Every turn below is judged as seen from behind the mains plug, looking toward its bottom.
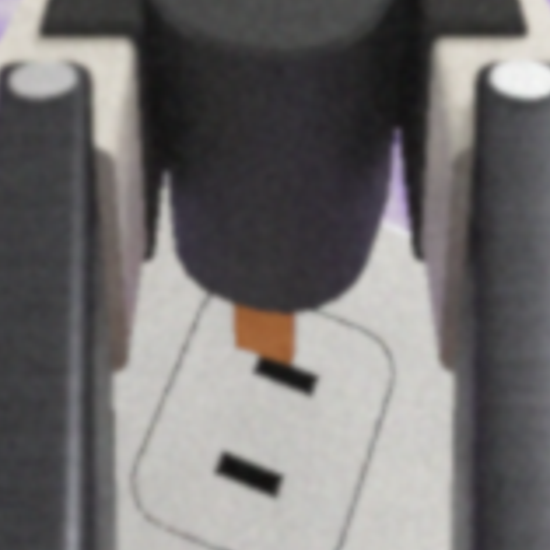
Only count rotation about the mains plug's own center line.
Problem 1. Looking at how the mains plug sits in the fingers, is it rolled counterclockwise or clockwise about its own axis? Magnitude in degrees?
17° clockwise
